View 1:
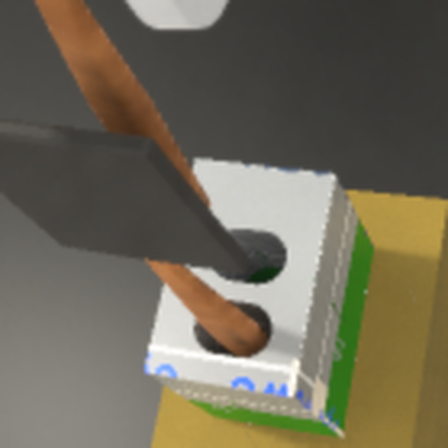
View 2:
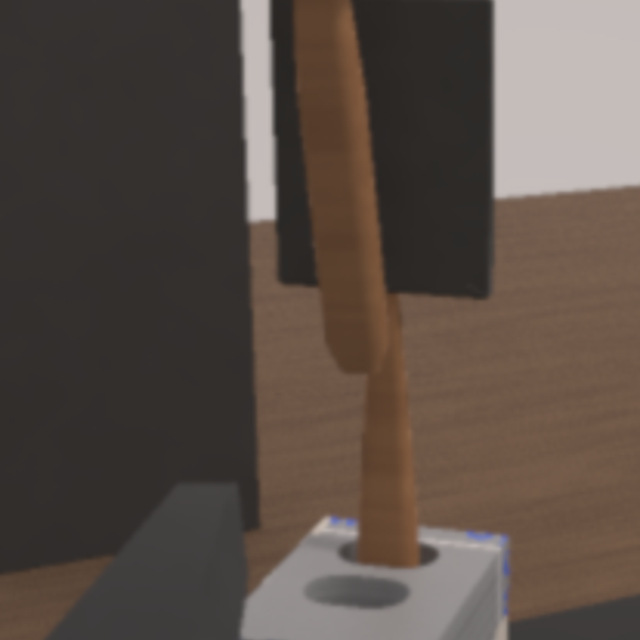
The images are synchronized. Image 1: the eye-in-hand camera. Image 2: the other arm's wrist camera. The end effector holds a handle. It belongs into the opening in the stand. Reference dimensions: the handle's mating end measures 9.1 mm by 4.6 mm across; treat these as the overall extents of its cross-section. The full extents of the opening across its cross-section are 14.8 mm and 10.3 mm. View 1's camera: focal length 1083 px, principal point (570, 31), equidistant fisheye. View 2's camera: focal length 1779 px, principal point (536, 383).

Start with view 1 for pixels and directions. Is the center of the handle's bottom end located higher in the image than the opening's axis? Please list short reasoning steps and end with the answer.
Leading end at (189, 210), opening at (248, 256)
Gap along the axis ≈ 30.1 mm
Pushed straight in, it lands at (244, 273)
Its miss has a component of 18.1 px down in the image
Scale that way ≈ 5.26 px/mm
Offset = 18.1 / 5.26 = 3.4 mm
So: No

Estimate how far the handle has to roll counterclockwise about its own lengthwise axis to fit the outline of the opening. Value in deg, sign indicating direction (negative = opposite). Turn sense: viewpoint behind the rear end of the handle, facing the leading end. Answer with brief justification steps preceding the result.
Across its leading end, its midline runs from (186, 218) to (193, 202)
Matched to the opening, that would run from (187, 218) to (191, 202)
So it's rolled about 11° clockwise
So: 11

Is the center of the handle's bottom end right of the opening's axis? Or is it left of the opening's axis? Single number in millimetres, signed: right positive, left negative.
-0.2
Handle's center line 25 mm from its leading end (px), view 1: (145, 142)
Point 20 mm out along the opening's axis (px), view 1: (213, 214)
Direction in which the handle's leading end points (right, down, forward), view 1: [-0.07, 0.51, 0.86]
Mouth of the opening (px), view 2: (356, 591)
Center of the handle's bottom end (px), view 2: (360, 371)
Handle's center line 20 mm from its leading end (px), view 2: (344, 222)
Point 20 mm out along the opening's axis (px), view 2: (353, 451)
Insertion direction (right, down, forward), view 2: [-0.01, 0.95, 0.30]
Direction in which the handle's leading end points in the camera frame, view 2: [0.07, 0.96, 0.28]
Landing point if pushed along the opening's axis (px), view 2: (364, 581)

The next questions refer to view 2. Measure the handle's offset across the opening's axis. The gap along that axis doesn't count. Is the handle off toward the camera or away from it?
away

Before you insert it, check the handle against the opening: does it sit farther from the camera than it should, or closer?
Farther
